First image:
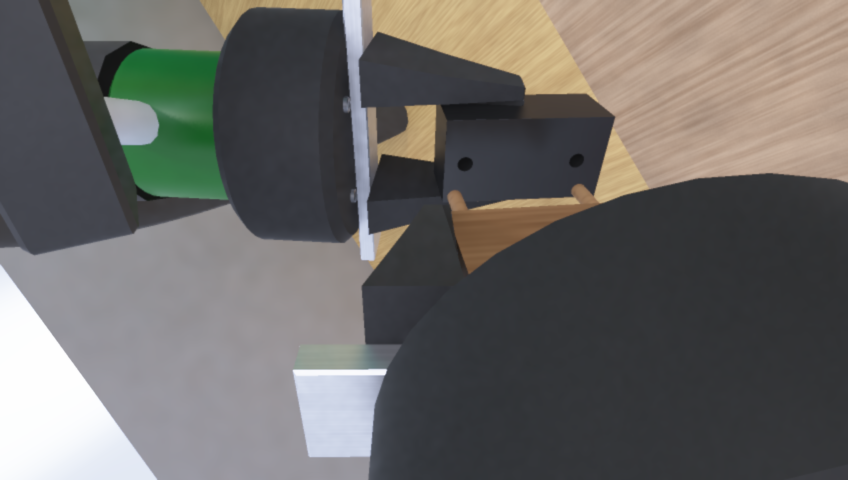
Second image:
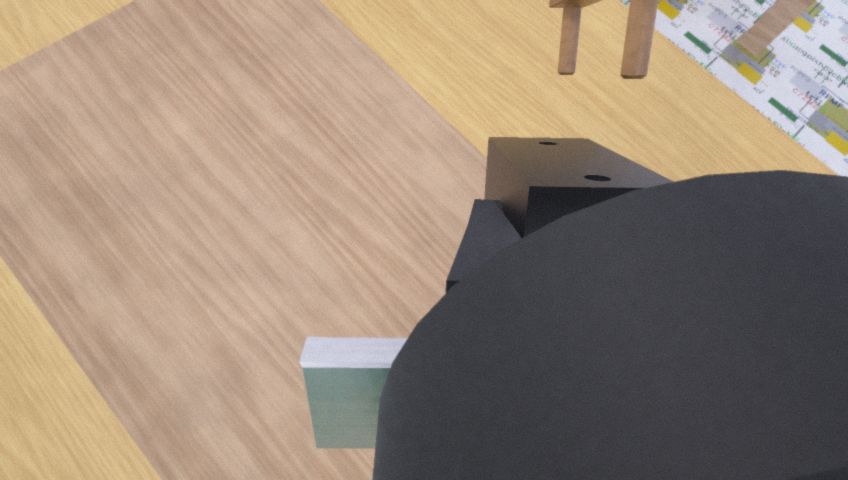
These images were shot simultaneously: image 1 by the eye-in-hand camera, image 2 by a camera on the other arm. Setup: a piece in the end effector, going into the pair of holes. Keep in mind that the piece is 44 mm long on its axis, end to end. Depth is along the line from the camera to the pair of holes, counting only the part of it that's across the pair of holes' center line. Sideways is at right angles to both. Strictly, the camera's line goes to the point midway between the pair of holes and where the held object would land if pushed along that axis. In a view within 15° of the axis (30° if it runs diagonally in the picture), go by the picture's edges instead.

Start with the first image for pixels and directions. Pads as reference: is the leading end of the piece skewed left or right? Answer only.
left
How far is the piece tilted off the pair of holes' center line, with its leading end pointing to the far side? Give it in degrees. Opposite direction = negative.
0
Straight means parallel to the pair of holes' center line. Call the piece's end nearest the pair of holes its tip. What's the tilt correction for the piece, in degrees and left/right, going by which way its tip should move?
2° right
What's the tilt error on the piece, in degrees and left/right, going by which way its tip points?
2° left
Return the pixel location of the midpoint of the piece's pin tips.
[516, 192]
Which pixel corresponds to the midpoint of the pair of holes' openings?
[521, 162]
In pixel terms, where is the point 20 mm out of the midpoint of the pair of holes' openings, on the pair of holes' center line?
[540, 191]
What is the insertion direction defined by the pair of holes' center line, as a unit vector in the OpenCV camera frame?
[-0.11, -0.58, 0.81]
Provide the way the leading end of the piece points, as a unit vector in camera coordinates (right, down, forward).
[-0.14, -0.56, 0.82]
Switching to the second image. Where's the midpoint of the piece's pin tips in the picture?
[593, 76]
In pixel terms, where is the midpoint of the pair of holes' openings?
[568, 157]
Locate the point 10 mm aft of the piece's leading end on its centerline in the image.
[599, 24]
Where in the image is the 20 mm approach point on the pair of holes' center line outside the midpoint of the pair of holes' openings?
[580, 70]
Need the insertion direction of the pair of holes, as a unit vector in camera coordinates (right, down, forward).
[-0.02, 0.93, 0.37]
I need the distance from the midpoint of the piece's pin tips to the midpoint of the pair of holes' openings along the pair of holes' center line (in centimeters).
1.90
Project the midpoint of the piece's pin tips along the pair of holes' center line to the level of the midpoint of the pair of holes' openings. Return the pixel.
[580, 164]
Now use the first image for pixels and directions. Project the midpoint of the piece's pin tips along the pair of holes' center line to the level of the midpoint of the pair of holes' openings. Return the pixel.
[501, 164]
